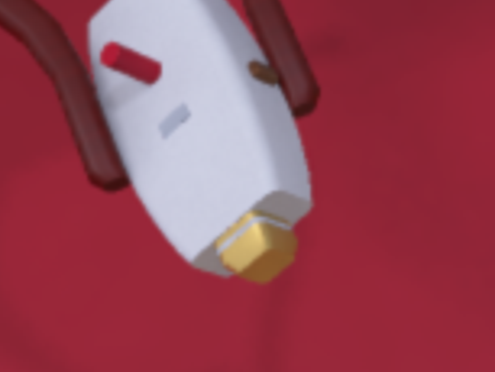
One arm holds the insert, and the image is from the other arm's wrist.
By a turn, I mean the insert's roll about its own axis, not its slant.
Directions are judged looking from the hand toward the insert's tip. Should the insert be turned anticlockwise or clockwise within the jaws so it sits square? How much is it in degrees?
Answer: 30° anticlockwise

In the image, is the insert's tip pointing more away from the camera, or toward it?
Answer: toward

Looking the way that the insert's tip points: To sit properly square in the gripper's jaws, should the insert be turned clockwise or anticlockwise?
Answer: anticlockwise

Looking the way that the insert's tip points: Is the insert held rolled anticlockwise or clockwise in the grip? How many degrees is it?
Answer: 30° clockwise
